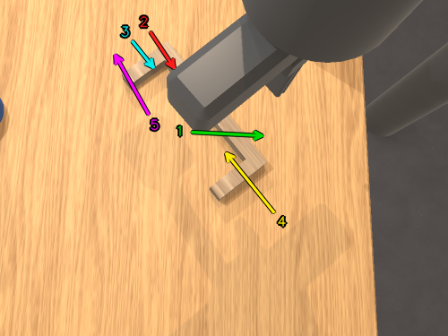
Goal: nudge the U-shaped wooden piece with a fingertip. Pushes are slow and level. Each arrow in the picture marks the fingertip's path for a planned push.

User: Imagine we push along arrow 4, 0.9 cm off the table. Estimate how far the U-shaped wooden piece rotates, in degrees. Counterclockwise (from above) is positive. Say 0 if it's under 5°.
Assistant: 0
